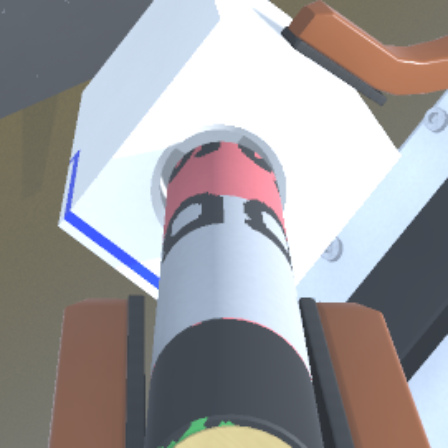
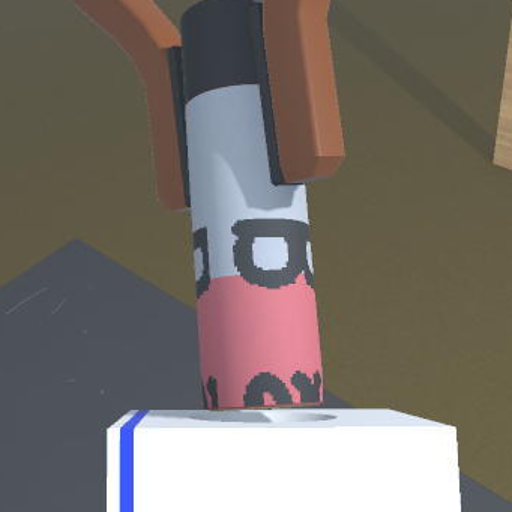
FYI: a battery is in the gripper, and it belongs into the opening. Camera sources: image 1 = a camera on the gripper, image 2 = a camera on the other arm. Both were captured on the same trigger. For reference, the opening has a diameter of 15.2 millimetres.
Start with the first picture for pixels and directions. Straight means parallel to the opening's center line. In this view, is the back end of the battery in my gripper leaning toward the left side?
Yes
